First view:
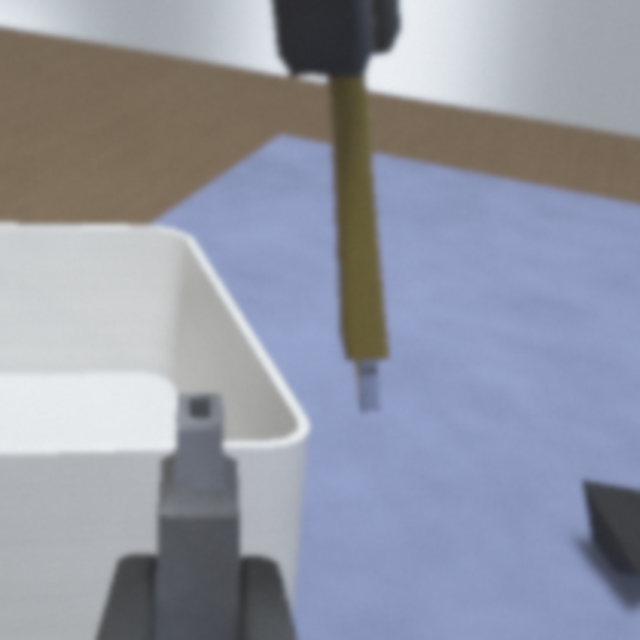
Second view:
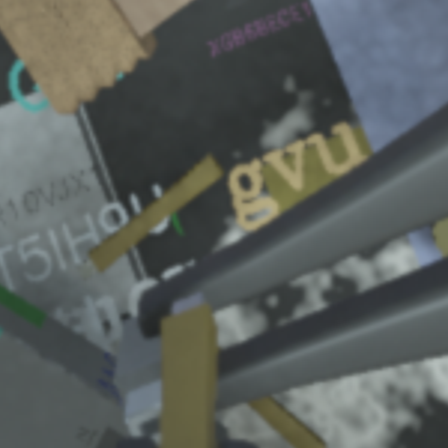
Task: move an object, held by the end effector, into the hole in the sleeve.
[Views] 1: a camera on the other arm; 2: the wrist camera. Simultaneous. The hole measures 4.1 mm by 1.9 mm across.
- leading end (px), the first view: (367, 401)
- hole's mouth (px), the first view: (199, 407)
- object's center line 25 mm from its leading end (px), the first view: (348, 102)
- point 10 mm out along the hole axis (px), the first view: (200, 297)
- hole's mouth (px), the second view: (155, 425)
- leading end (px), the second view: (189, 304)
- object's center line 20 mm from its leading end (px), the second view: (188, 411)
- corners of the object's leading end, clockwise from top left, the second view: (172, 303), (202, 291), (207, 305), (177, 316)
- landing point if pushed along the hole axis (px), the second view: (191, 282)
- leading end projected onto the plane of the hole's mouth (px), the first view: (367, 469)

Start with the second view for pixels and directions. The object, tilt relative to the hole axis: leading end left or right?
left

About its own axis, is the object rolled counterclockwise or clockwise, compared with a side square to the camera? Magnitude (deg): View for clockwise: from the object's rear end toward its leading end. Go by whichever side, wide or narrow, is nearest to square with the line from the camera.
counterclockwise, 22 degrees

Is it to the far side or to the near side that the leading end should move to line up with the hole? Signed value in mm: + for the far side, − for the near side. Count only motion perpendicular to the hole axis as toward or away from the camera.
17.3

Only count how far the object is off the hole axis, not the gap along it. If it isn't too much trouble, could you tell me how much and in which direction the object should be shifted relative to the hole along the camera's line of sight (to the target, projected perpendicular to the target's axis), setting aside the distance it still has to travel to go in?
17.3 mm away from the camera

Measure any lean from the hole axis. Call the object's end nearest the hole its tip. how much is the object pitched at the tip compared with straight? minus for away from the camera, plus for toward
+4°

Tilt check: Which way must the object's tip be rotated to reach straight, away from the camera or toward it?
The tip must be rotated 4° away from the camera.

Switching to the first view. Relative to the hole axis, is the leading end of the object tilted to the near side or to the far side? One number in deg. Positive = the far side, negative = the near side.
0
